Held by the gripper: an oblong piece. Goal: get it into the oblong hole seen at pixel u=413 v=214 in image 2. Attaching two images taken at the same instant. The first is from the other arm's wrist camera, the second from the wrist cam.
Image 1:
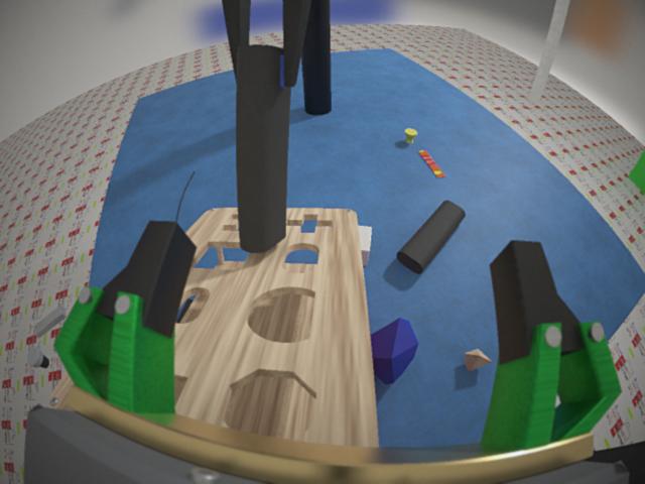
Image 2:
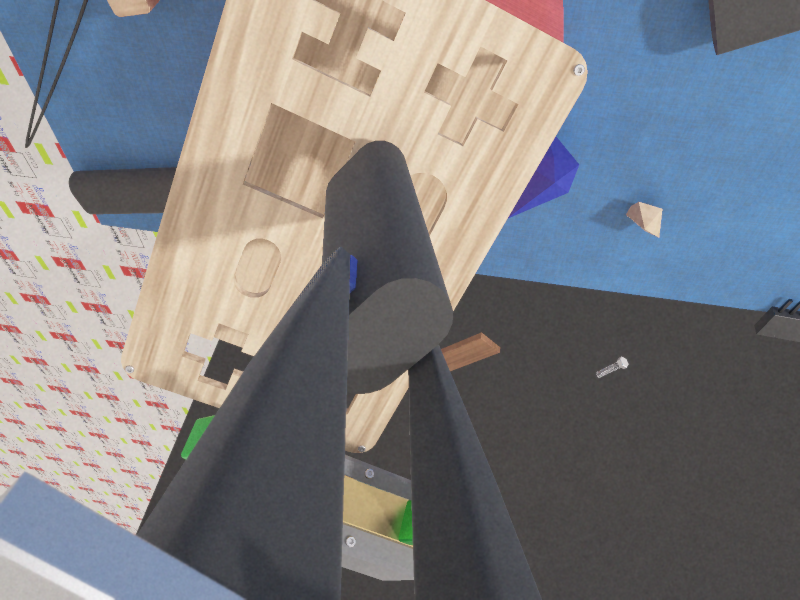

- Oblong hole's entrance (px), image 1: (301, 256)
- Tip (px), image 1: (263, 239)
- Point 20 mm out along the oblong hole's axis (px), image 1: (299, 227)
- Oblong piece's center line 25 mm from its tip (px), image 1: (262, 202)
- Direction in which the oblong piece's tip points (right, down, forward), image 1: [-0.07, 0.88, 0.46]
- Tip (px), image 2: (365, 180)
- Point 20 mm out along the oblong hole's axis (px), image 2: (415, 231)
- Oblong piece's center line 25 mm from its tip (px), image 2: (368, 203)
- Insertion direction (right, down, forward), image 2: [-0.02, -0.49, 0.87]
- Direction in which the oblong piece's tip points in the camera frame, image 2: [-0.08, -0.51, 0.86]
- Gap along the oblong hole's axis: 8 mm
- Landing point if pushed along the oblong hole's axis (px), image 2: (366, 175)
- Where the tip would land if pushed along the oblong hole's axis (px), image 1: (264, 250)
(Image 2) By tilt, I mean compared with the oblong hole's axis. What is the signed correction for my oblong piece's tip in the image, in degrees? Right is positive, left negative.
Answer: 4°
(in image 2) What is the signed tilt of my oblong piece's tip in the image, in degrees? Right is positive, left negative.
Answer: -4°
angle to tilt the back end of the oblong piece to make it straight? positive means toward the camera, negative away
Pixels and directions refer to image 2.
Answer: +2°
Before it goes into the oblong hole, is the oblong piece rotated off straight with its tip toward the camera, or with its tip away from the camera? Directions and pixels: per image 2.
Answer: It's rotated with its tip toward the camera.
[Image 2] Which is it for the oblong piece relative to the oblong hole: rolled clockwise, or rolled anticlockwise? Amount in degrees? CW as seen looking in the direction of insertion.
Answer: 21° clockwise
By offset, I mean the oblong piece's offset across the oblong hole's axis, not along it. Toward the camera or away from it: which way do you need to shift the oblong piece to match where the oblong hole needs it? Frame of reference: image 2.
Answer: Away
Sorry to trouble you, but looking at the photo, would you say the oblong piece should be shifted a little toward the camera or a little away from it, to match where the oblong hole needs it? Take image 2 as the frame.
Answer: away
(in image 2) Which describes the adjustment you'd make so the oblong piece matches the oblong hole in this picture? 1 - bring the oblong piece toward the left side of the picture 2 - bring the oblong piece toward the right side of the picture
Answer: 2
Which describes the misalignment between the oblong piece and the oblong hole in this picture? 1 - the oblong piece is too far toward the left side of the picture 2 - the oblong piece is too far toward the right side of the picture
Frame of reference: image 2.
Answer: 1
